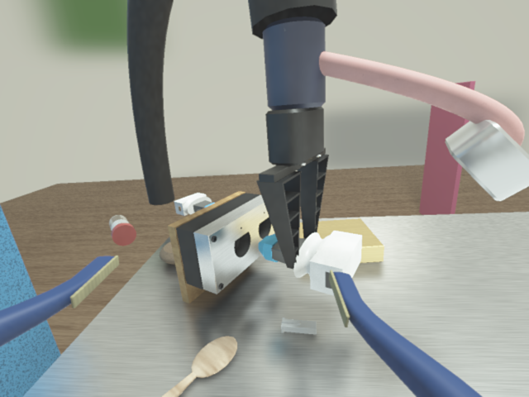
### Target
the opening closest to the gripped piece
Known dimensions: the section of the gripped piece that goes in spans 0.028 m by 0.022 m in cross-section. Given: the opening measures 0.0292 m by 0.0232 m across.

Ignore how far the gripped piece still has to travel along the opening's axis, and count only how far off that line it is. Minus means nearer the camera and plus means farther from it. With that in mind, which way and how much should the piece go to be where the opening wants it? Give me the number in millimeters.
+5.4 mm
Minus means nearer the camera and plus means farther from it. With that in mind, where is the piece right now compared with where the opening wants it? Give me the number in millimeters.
-5.4 mm
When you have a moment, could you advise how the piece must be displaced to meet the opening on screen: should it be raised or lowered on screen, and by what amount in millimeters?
Lowered, 4.1 mm
